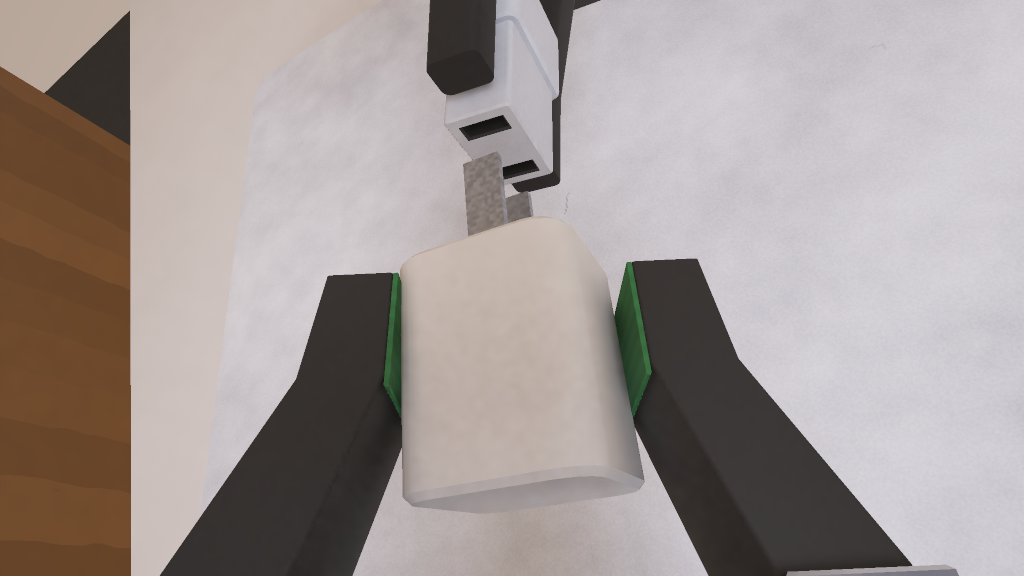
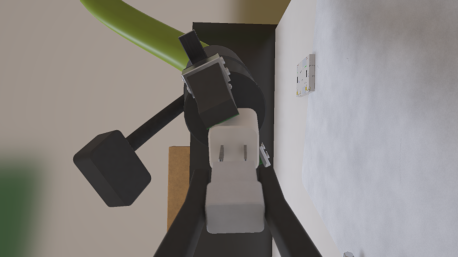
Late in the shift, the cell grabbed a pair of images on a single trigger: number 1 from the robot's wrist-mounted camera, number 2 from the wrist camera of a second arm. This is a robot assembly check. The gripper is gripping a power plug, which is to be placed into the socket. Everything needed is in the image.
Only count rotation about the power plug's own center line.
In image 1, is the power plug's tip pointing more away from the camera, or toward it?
away
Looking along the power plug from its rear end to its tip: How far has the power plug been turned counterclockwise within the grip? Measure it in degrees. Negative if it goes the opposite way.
23
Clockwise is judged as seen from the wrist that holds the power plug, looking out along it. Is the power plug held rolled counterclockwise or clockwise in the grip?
counterclockwise
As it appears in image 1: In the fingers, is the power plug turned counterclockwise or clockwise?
counterclockwise
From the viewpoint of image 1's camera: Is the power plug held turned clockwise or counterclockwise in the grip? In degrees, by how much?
counterclockwise, 23°
